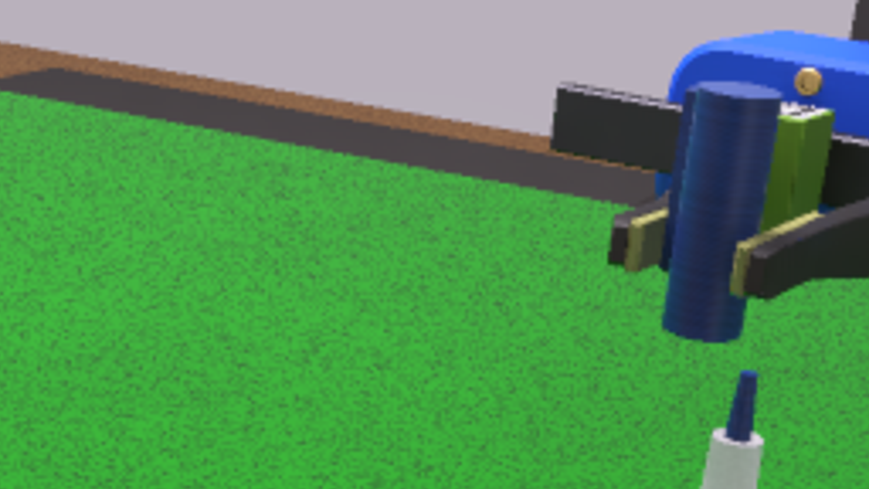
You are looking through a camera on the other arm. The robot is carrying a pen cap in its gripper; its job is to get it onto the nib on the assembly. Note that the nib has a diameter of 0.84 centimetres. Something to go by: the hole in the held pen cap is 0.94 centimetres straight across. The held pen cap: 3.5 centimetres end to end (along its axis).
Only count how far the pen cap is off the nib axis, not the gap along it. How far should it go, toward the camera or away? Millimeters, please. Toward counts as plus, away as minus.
-5.3 mm

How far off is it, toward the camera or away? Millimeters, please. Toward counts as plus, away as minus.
+5.3 mm

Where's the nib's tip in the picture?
(749, 372)

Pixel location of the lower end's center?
(701, 330)

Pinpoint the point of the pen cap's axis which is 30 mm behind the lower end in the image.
(734, 122)

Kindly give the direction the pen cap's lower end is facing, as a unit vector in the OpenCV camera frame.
[-0.09, 0.91, 0.39]

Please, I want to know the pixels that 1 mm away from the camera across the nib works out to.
2.0

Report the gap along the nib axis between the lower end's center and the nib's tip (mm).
6.8 mm

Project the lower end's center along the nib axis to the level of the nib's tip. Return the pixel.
(693, 375)

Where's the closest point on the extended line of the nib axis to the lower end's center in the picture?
(757, 328)
